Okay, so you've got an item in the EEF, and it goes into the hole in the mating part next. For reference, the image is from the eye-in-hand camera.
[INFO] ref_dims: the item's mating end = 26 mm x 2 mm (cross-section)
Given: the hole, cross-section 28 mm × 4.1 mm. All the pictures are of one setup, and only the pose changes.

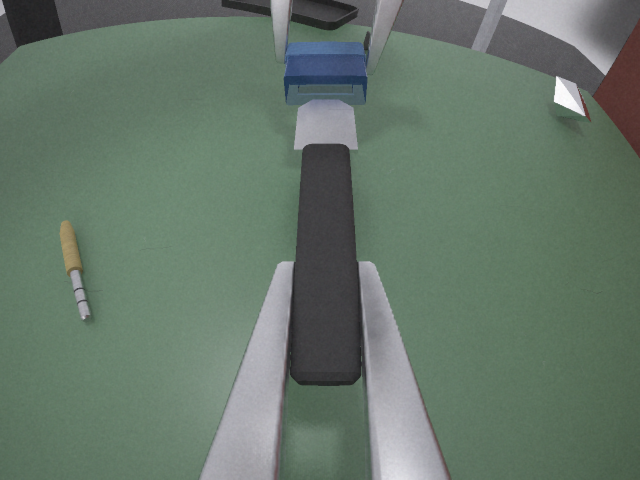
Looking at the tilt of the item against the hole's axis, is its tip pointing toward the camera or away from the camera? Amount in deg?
0°

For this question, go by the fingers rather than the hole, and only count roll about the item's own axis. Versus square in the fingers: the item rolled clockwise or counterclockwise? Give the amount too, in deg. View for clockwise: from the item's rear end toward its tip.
0°

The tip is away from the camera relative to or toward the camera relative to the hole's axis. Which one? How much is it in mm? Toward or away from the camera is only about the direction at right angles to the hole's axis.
0.0 mm
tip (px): (325, 100)

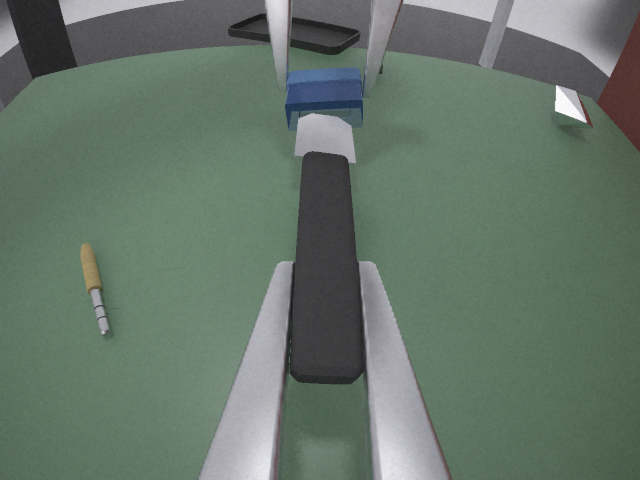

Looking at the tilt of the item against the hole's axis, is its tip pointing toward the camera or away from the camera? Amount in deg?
away, 2°

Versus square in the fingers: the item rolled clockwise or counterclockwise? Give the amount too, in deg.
clockwise, 9°

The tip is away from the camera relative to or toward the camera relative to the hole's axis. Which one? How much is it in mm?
toward, 7.0 mm
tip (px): (324, 115)

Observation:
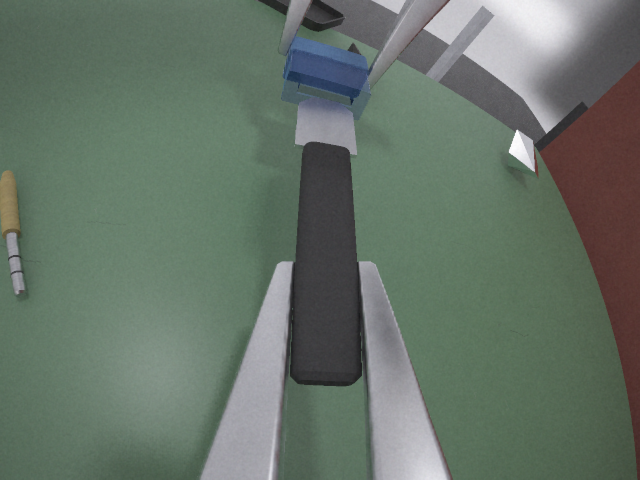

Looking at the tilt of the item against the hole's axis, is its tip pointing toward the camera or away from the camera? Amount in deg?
0°

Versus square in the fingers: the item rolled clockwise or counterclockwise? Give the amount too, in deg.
clockwise, 14°

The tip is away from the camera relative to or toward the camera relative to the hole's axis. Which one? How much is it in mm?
away, 0.8 mm
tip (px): (325, 100)

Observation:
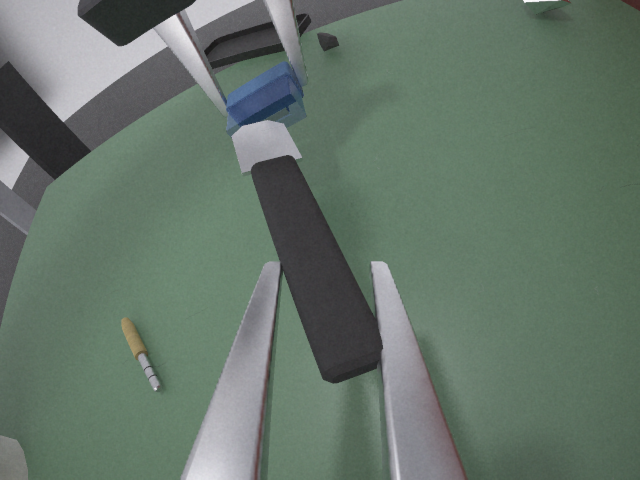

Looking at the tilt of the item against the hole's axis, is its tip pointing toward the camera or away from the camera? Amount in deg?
away, 4°

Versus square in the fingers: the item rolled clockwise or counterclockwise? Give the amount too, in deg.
counterclockwise, 1°

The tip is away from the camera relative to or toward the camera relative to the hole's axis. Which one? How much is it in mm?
toward, 8.1 mm
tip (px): (255, 123)

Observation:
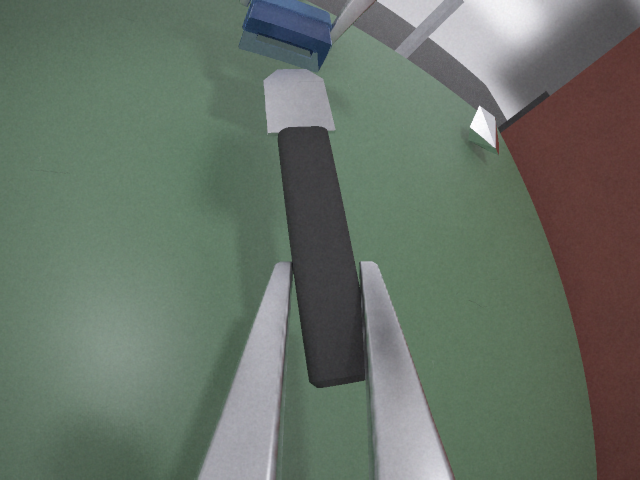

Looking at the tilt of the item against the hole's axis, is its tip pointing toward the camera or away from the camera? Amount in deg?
toward, 8°

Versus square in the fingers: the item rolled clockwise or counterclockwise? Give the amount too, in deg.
clockwise, 8°

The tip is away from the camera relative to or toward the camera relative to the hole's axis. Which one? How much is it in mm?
away, 4.7 mm
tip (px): (291, 69)

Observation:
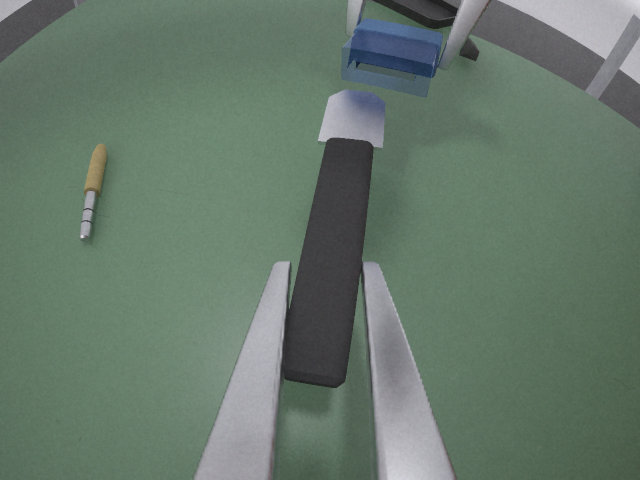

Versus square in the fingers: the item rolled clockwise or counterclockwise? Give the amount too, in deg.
counterclockwise, 1°

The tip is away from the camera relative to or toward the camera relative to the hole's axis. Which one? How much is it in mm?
away, 14.8 mm
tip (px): (358, 91)

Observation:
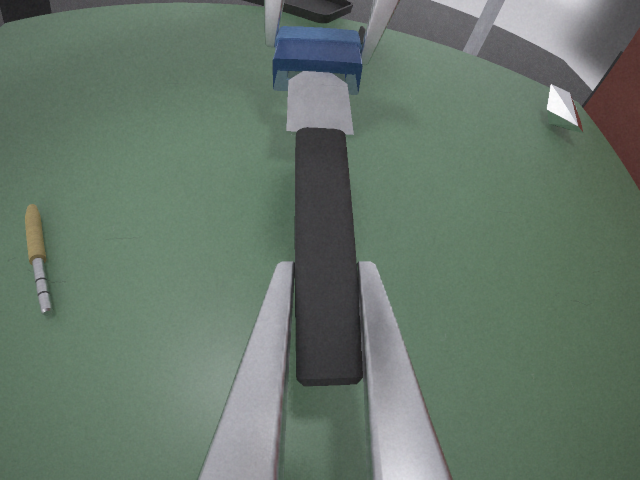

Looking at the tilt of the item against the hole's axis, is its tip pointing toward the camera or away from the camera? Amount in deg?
toward, 10°

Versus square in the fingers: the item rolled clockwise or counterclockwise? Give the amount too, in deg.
clockwise, 8°

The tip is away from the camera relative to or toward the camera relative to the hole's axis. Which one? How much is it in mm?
toward, 4.7 mm
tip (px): (317, 72)

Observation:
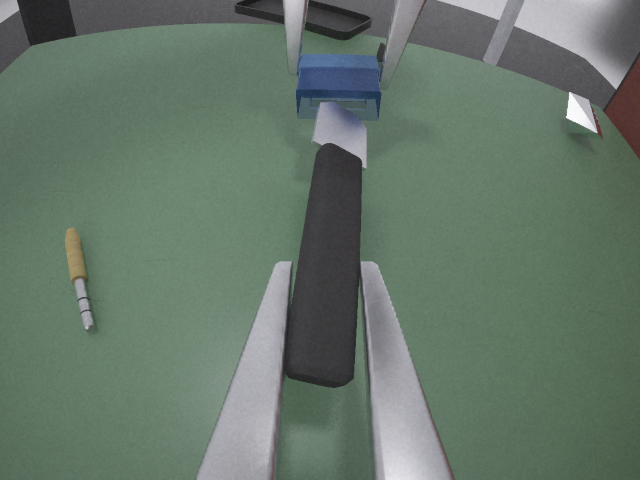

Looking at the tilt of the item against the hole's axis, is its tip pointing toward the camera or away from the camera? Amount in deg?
away, 2°

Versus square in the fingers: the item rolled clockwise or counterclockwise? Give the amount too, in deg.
clockwise, 31°

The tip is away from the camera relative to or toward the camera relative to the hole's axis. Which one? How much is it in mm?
away, 0.5 mm
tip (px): (343, 108)
